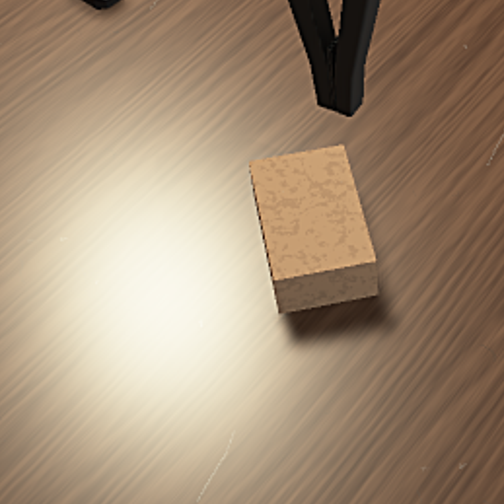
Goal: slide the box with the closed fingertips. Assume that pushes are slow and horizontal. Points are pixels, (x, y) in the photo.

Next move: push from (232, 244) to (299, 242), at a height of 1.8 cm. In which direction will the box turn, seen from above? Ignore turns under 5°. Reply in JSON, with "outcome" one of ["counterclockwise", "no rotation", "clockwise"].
{"outcome": "counterclockwise"}
